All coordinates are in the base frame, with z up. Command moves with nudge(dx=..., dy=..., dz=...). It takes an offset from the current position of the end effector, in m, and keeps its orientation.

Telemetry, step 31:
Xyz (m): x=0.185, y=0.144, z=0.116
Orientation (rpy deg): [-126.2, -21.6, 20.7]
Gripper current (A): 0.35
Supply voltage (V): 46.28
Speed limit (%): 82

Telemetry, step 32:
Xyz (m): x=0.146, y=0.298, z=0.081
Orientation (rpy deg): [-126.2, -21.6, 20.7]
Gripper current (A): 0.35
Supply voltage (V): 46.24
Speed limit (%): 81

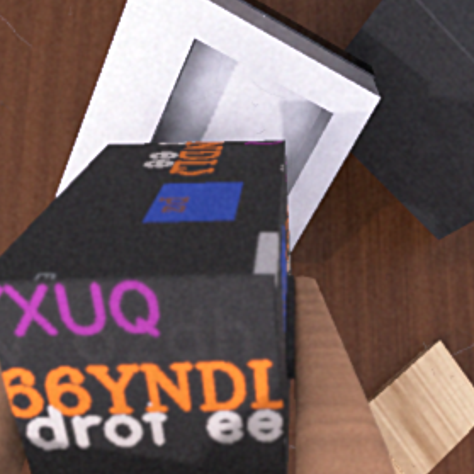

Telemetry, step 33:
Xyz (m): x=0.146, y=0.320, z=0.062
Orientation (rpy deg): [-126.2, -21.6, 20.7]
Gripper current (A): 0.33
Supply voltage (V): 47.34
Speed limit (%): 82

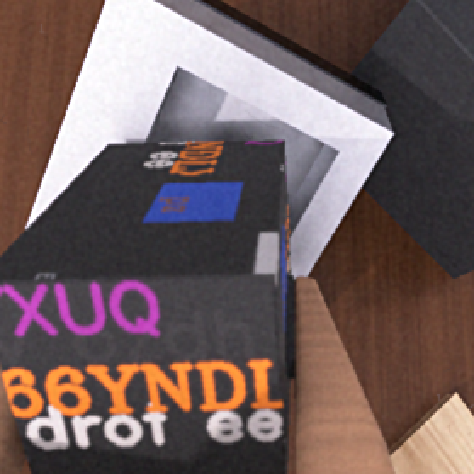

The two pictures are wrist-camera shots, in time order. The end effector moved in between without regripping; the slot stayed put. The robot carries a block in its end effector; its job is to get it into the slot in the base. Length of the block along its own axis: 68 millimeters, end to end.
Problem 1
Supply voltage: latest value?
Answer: 47.34 V
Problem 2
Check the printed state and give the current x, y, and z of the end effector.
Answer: x=0.146, y=0.320, z=0.062
